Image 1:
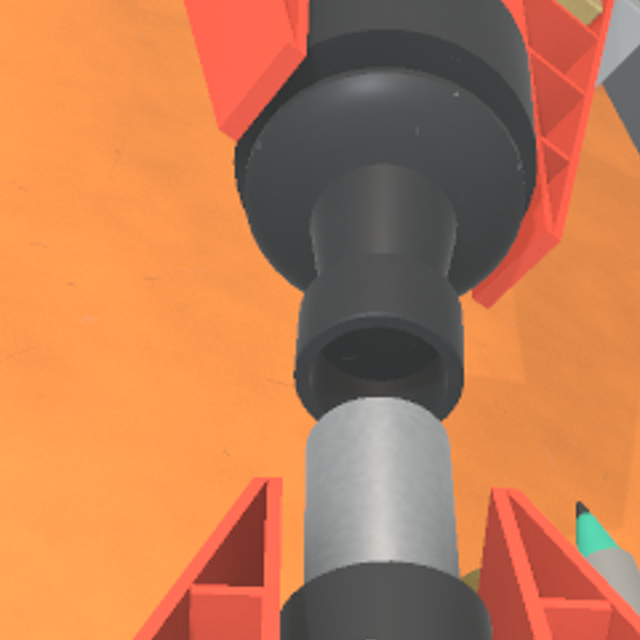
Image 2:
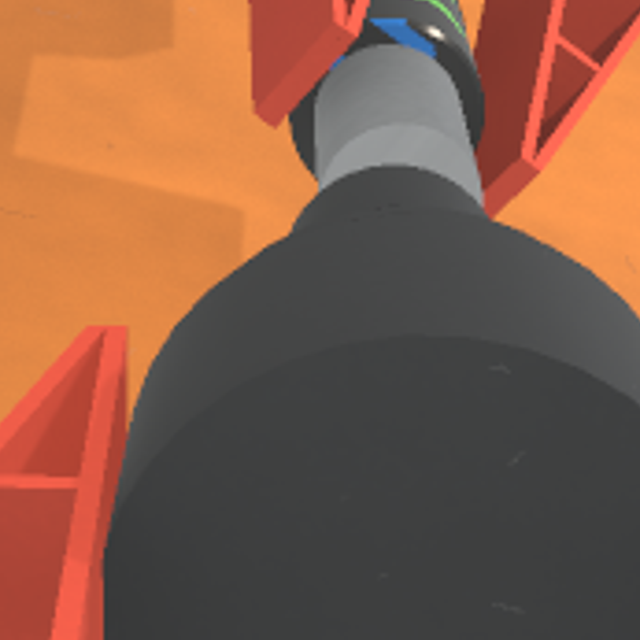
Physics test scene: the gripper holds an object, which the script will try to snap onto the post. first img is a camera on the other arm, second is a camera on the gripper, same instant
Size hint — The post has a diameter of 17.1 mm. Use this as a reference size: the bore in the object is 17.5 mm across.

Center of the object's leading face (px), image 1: [378, 381]
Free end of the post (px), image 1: [377, 451]
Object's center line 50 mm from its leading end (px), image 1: [385, 153]
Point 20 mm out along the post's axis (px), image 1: [374, 341]
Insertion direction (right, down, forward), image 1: [0.01, 0.79, -0.62]
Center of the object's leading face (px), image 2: [392, 269]
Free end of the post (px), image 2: [400, 202]
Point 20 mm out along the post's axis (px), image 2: [412, 280]
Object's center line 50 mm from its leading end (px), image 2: [410, 513]
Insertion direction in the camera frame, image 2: [-0.03, -0.51, 0.86]
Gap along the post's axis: 14.5 mm
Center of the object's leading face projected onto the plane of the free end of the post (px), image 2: [384, 213]
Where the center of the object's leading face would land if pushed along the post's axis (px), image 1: [381, 463]
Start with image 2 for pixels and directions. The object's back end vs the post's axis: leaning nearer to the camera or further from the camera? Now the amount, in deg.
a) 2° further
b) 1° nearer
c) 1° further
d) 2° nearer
d
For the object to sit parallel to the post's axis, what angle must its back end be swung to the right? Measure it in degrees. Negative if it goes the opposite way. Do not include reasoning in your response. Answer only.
1
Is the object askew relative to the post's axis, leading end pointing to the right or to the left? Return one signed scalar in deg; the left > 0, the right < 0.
-1
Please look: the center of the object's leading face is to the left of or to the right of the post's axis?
Left
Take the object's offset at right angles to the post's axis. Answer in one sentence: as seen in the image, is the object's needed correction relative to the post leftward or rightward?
Its needed correction is rightward.
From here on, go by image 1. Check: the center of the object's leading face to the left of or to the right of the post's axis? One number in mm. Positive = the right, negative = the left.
0.4
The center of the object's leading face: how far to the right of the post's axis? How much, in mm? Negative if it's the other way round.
0.4
